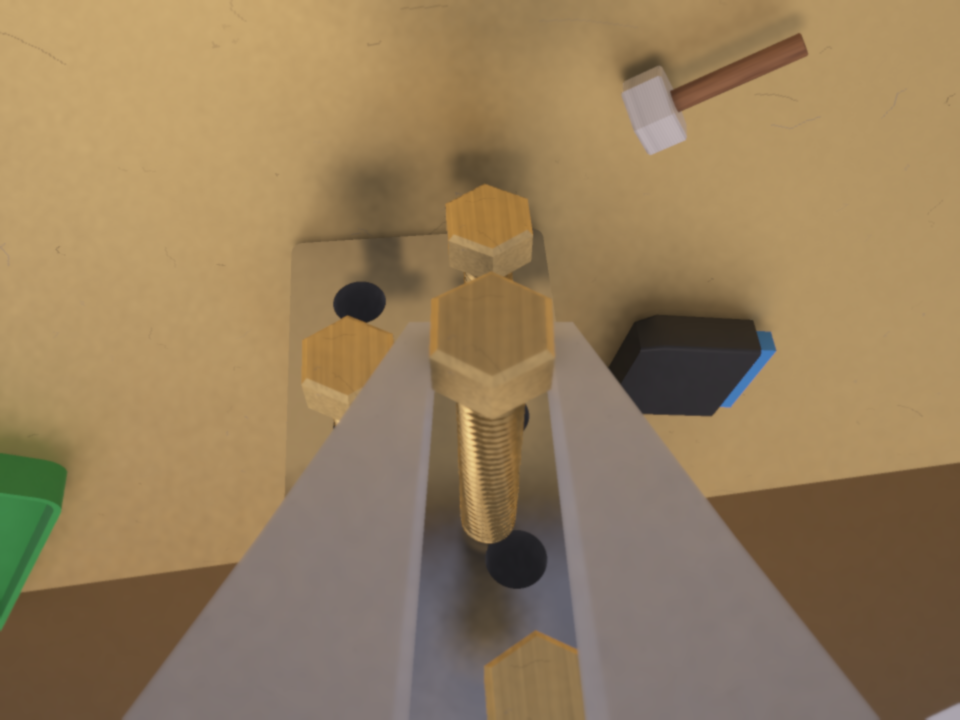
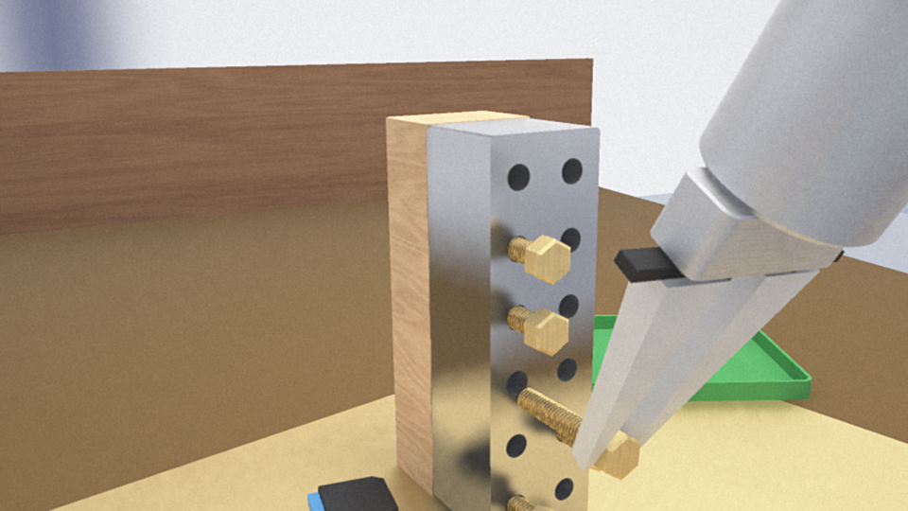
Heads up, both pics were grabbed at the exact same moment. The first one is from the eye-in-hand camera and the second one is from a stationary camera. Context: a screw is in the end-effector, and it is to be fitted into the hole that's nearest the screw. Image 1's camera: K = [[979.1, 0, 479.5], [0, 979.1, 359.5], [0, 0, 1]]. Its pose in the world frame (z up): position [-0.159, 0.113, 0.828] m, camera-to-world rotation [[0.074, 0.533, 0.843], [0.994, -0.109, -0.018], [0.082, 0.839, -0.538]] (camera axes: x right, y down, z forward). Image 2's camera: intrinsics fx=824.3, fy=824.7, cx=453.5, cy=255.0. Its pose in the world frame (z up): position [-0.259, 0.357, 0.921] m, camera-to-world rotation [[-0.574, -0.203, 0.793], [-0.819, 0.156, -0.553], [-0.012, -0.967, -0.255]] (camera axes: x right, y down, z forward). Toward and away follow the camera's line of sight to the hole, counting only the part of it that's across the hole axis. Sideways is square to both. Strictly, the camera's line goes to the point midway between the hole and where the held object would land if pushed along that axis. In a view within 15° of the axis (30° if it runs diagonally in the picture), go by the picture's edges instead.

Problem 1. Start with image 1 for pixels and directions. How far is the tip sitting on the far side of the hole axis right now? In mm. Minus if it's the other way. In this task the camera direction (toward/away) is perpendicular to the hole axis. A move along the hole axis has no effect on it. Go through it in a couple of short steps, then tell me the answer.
Image 1: tip at [488, 518], hole at [516, 558]
Image 2: tip at [526, 398], hole at [517, 383]
Let g be the gap along the axis, d the offset away from image 1's camera, and s the offset to the right in image 1
s ≈ -6.3 mm
In image 1 it looks 7.9 mm out along the axis: 0.36 g + 0.93 d + 0.04 s = 7.9
In image 2 it looks 8.0 mm out along the axis: 0.66 g + 0.36 d - 0.65 s = 8.0
Solving: g = 1.4 mm, d = 8.2 mm
Final answer: 8.2
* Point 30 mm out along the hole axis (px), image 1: [521, 498]
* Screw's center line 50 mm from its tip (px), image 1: [490, 399]
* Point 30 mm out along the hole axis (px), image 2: [553, 405]
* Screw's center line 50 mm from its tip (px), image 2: [591, 437]
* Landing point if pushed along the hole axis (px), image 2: [525, 397]
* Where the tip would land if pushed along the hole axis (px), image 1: [488, 520]
